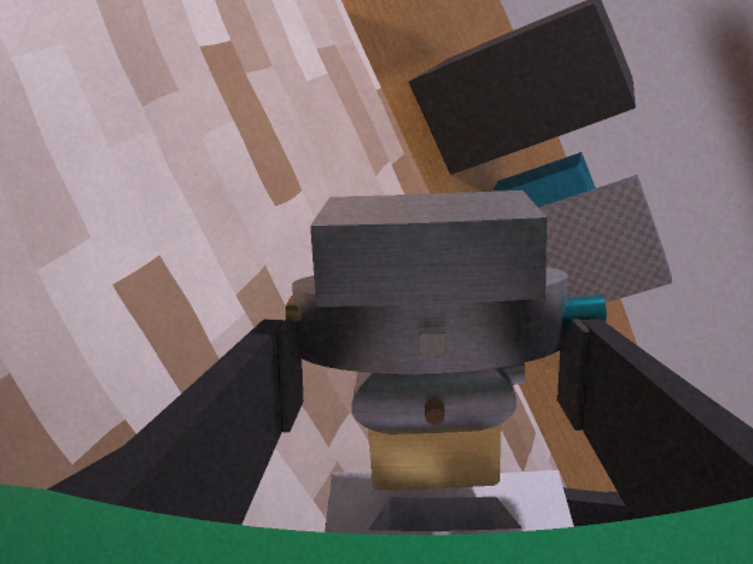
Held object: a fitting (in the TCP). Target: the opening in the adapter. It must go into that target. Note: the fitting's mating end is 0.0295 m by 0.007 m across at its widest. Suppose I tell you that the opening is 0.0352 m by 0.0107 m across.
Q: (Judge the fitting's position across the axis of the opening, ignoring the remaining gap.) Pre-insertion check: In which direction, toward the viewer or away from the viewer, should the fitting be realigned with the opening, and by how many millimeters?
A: Toward the viewer, 7.0 mm
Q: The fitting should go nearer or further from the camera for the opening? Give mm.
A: Nearer, 7.0 mm.
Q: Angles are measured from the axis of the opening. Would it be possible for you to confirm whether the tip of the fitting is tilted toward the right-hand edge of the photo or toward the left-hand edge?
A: It is tilted toward the right-hand edge.
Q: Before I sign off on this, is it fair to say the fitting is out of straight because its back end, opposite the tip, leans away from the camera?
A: Yes
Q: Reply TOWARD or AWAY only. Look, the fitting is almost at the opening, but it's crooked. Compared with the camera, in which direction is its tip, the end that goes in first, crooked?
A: TOWARD
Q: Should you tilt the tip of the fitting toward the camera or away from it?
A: away
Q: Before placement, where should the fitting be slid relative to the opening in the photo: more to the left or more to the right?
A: It should be slid more to the right.
